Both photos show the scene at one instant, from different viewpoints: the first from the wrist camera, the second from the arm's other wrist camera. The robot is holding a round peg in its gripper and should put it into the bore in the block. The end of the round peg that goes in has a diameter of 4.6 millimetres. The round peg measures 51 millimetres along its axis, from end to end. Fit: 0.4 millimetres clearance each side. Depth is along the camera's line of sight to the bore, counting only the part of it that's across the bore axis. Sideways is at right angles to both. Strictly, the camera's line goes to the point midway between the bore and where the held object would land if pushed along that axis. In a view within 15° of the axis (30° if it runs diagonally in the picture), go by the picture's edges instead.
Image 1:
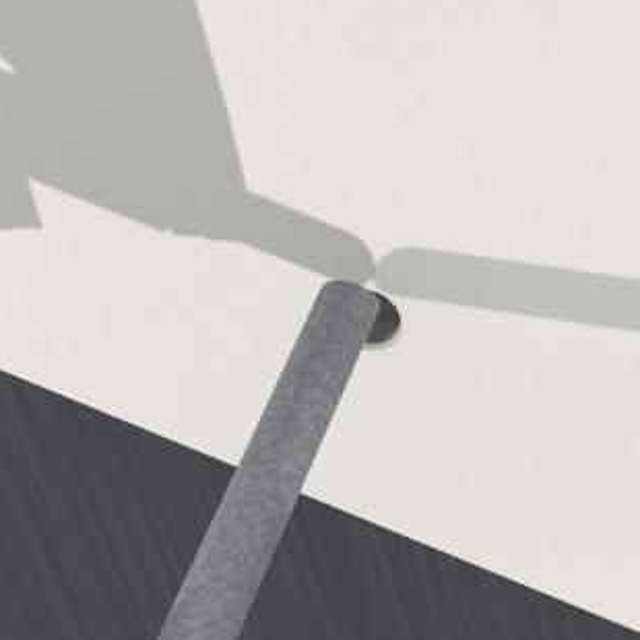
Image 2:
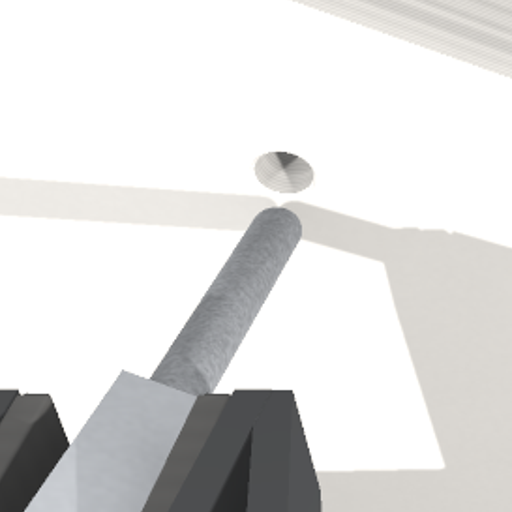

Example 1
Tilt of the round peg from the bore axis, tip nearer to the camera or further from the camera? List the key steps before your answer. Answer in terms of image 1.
If it were straight, the round peg would be seen about 41° from end-on
It's seen about 61° from end-on
Its rear end leans 61 - 41 = 20° further from the camera, so its tip points nearer to the camera
=> Nearer
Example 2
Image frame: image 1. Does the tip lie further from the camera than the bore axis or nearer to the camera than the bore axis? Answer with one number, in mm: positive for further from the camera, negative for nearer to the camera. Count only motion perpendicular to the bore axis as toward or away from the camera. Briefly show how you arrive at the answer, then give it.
Image 1: tip at [350, 297], bore at [365, 319]
Image 2: tip at [276, 230], bore at [282, 175]
Let g be the gap along the axis, d the offset away from image 1's camera, and s the offset to the right in image 1
s ≈ -1.9 mm
In image 1 it looks -0.9 mm out along the axis: 0.66 g + 0.75 d + 0.01 s = -0.9
In image 2 it looks 4.7 mm out along the axis: 0.73 g - 0.68 d - 0.08 s = 4.7
Solving: g = 2.8 mm, d = -3.7 mm
=> -3.7
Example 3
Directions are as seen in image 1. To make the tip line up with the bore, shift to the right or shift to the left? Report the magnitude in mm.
Right, 1.9 mm
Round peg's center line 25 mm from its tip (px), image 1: [212, 605]
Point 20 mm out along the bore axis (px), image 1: [261, 490]
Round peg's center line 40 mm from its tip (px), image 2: [116, 492]
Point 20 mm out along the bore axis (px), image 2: [208, 350]
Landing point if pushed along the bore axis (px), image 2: [285, 207]
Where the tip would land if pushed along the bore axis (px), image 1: [363, 276]
